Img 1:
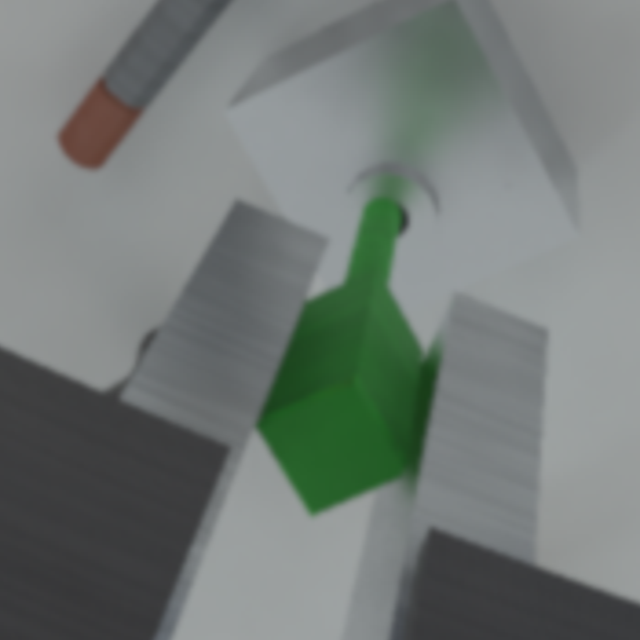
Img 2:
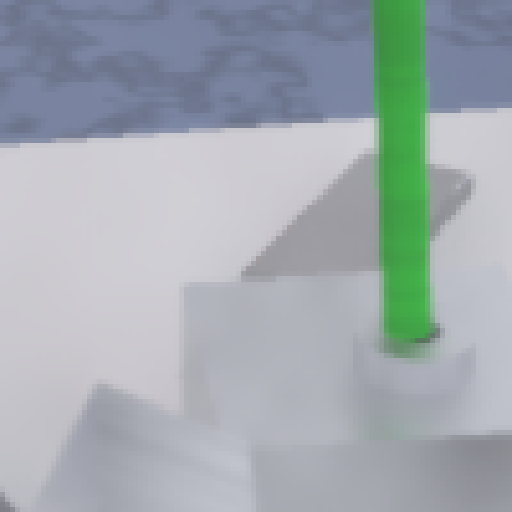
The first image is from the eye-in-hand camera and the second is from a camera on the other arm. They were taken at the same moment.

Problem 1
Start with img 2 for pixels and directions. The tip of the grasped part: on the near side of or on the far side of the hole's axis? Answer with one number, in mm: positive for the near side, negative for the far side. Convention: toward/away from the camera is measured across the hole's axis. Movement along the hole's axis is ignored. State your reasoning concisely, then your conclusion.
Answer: Img 2: tip at (407, 329), hole at (416, 329)
Img 1: tip at (381, 215), hole at (388, 219)
Let g be the gap along the axis, d the offset away from img 2's camera, and s the offset to the right in img 2
s ≈ -0.9 mm
In img 2 it looks 0.0 mm out along the axis: 0.87 g + 0.49 d = 0.0
In img 1 it looks -1.2 mm across the axis (right is positive): 0.86 d + 0.51 s = -1.2
Solving: g = 0.5 mm, d = -0.9 mm
So: 0.9
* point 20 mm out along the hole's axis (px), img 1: (370, 279)
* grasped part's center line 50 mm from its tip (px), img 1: (351, 356)
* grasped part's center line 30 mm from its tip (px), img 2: (399, 69)
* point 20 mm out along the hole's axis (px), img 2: (423, 165)
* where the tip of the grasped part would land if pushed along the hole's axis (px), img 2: (407, 332)
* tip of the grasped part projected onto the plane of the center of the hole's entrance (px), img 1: (381, 214)
